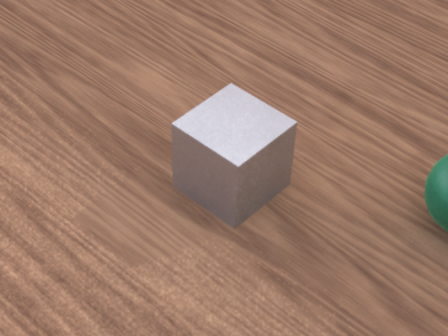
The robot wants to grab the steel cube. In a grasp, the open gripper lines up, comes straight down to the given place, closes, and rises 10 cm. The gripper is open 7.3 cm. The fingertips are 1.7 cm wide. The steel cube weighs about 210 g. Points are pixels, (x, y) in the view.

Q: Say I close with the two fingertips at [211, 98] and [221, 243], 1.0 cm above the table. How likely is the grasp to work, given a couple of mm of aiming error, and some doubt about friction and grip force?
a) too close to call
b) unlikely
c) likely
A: c
